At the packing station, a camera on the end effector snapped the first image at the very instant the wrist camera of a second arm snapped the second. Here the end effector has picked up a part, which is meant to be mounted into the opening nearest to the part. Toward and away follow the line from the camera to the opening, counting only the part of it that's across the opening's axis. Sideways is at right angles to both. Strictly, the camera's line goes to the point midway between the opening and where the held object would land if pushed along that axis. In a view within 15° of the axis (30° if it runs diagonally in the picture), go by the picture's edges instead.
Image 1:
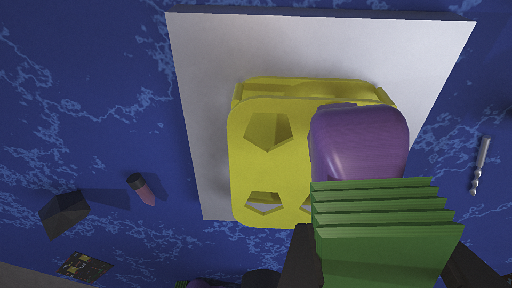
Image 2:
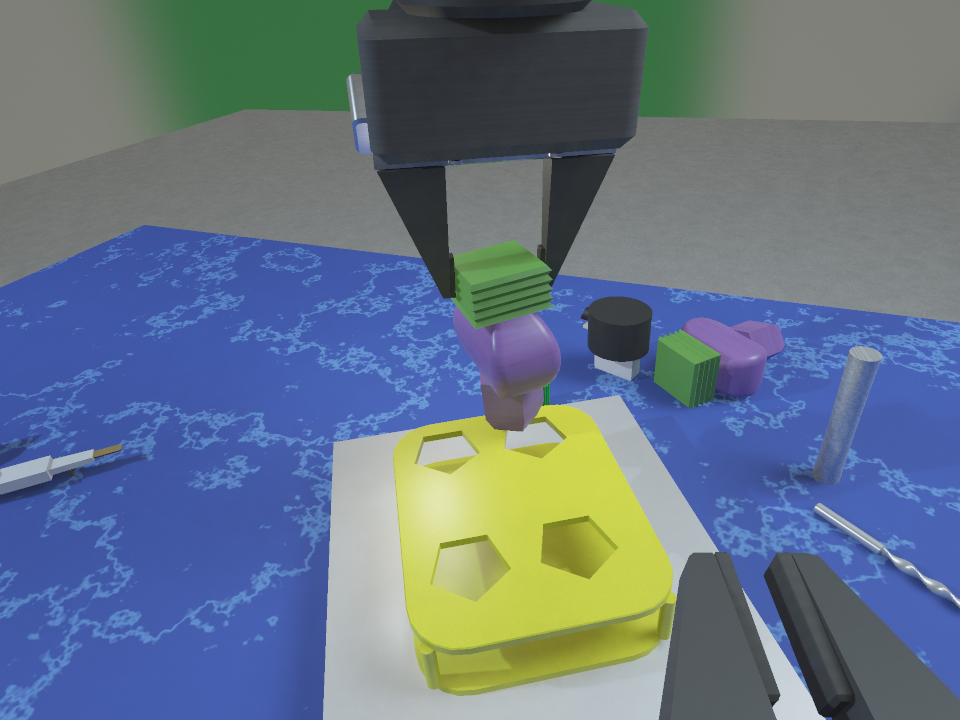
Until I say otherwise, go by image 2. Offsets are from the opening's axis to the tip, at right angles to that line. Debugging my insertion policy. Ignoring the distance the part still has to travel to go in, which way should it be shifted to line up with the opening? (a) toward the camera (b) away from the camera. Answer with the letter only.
a
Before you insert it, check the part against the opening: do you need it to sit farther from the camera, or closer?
Closer
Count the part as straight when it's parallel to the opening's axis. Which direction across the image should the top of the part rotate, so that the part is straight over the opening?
Right
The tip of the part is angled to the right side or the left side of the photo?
It is angled to the right side.
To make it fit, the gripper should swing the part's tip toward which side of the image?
Left
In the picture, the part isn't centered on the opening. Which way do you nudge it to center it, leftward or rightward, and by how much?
Rightward, 8.9 mm
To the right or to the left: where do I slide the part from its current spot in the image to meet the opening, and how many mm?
To the right, 8.9 mm
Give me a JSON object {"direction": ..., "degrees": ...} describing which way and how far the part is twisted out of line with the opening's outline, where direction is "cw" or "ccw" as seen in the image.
{"direction": "ccw", "degrees": 10}
